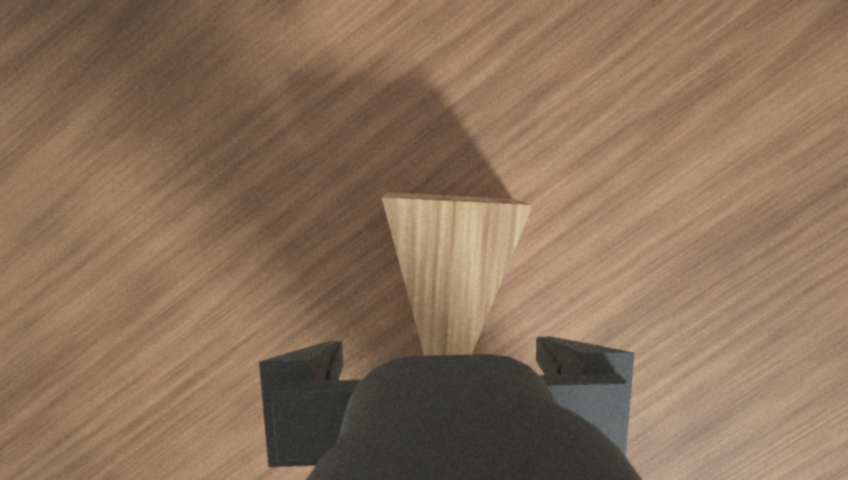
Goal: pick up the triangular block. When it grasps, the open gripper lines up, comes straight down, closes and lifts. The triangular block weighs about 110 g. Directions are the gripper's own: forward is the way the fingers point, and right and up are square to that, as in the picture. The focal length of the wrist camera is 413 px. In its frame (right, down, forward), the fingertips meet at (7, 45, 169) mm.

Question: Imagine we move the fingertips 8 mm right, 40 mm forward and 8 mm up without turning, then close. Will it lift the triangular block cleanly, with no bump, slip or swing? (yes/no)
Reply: no

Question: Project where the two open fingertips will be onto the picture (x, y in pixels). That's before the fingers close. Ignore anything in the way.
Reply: (372, 301) and (528, 297)

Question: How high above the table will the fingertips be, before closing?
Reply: 43 mm

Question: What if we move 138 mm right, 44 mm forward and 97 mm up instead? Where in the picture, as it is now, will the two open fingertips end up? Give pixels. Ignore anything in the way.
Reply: (638, 115) and (799, 114)

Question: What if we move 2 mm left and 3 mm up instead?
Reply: (337, 346) and (530, 342)

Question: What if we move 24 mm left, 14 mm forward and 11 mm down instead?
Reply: (296, 363) and (472, 359)

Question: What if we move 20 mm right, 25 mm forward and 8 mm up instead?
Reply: (394, 311) and (562, 308)

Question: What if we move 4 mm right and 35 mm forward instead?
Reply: (363, 321) and (522, 317)

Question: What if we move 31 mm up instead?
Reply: (339, 279) and (538, 276)

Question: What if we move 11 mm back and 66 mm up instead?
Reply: (329, 192) and (551, 189)

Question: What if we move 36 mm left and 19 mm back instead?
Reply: (233, 378) and (451, 372)
